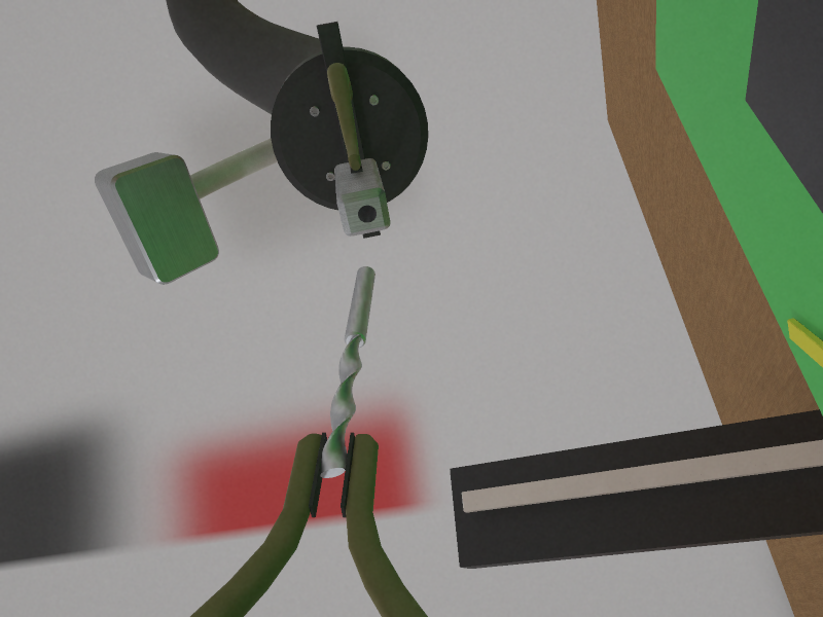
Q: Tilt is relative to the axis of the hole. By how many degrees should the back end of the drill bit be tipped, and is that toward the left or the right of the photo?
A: 10°, toward the right.
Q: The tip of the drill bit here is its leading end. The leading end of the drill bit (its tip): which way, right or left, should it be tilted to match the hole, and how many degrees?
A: Left, 10°
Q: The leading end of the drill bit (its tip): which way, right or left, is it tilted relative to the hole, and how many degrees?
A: Right, 10°
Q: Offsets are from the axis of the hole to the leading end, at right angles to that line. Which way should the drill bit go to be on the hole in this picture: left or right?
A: right
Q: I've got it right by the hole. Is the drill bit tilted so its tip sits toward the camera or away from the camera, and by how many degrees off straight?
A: Tip toward the camera, 2°
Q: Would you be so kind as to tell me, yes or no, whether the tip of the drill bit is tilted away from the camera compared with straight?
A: No
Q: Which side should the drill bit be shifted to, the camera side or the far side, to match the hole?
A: The camera side, 12.0 mm.
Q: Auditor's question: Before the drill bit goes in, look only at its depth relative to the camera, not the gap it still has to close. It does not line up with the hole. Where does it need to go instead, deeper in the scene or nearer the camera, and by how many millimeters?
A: Nearer the camera, 12.0 mm
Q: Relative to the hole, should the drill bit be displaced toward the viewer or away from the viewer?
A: Toward the viewer
